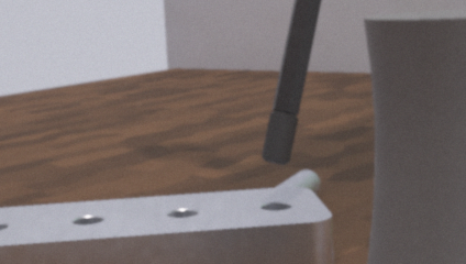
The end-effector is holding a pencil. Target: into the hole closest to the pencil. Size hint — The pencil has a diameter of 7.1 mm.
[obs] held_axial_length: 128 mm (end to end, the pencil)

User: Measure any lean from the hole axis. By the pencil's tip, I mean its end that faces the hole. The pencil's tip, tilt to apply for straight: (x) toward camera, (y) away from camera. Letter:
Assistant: y
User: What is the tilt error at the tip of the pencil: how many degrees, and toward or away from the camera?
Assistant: 15° toward the camera
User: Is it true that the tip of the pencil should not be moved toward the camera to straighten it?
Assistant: Yes
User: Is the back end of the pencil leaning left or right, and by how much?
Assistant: Right, 14°
